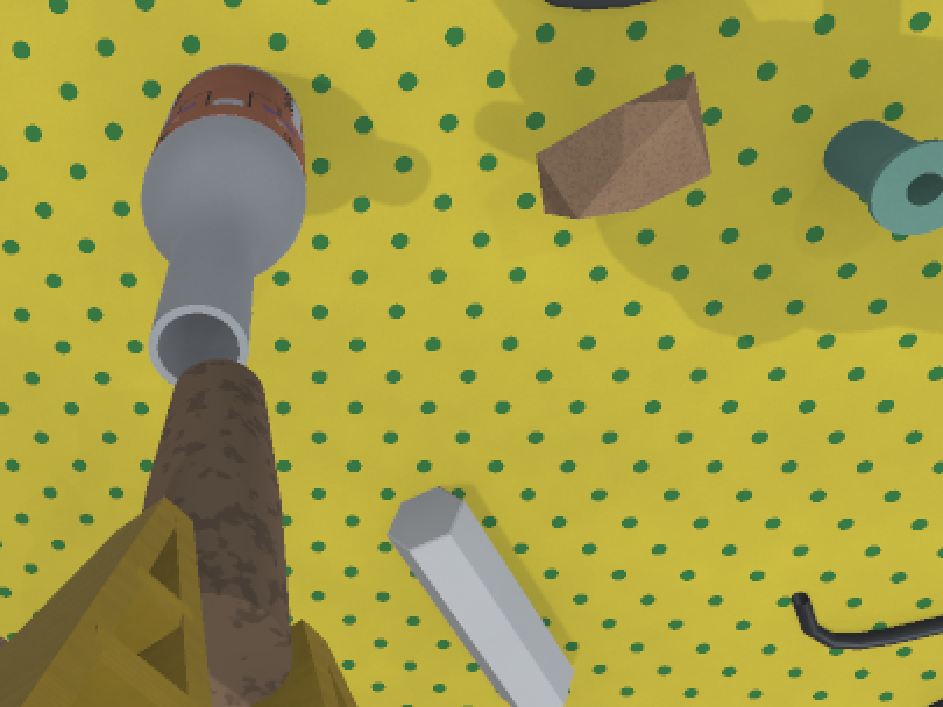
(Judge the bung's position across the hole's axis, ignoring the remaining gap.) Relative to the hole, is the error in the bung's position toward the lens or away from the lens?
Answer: Toward the lens
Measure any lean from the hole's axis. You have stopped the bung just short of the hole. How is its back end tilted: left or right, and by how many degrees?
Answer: Right, 2.0°
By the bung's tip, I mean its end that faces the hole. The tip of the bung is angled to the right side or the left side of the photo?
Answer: It is angled to the left side.
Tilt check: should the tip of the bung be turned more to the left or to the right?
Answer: right
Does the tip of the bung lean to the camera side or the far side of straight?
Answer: It leans to the camera side, by 1.7°.
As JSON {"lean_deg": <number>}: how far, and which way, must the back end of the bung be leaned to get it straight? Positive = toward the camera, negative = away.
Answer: {"lean_deg": 1.7}
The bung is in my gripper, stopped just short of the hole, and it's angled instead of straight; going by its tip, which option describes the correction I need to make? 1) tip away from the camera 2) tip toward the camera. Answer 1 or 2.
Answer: 1
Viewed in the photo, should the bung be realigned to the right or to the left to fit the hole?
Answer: Left
